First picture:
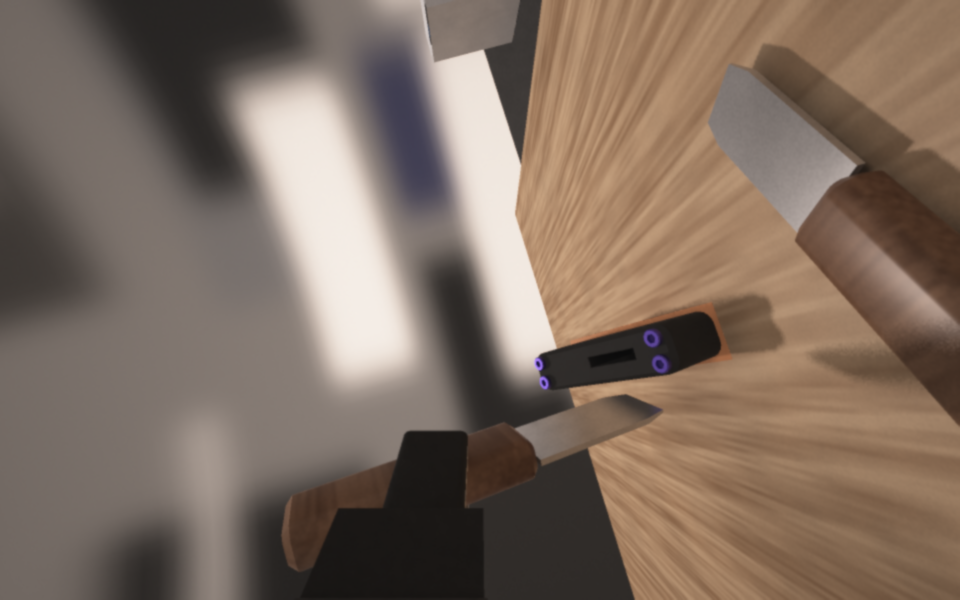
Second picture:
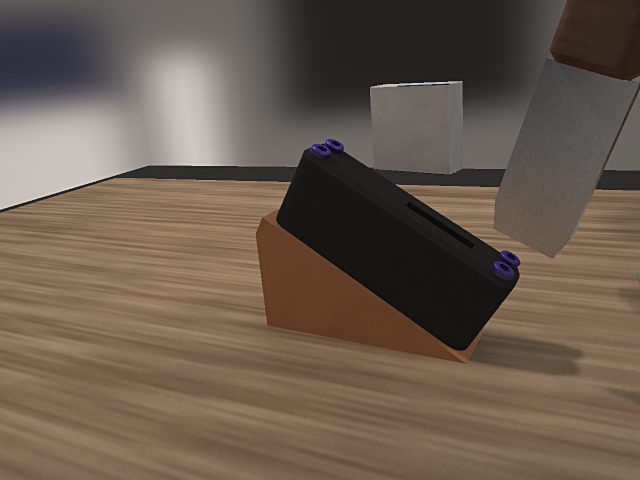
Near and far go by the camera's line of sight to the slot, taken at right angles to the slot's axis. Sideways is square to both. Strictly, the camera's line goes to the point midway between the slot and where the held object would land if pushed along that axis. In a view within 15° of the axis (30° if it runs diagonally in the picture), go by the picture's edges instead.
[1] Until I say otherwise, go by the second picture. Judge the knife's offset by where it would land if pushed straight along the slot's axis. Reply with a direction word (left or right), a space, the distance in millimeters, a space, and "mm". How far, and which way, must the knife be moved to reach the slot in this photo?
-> left 22.0 mm

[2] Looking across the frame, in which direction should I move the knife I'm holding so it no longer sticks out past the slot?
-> To the left.

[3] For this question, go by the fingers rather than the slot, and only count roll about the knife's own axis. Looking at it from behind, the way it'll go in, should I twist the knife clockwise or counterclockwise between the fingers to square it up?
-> clockwise

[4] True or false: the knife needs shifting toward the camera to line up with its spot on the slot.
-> False

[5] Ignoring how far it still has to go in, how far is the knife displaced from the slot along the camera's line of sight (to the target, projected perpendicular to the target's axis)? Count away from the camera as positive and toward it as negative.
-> -15.8 mm

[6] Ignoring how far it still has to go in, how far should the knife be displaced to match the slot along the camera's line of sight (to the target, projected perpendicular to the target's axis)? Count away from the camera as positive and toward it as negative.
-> +15.8 mm

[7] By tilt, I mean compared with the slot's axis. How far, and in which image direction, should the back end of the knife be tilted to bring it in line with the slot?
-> 13° to the right

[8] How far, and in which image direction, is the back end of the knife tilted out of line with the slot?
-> 13° to the left

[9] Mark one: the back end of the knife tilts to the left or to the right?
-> left

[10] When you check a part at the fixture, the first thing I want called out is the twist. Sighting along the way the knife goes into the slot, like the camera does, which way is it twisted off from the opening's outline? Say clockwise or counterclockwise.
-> clockwise

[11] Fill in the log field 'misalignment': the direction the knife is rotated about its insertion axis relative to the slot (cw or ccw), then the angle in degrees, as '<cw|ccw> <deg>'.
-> cw 17
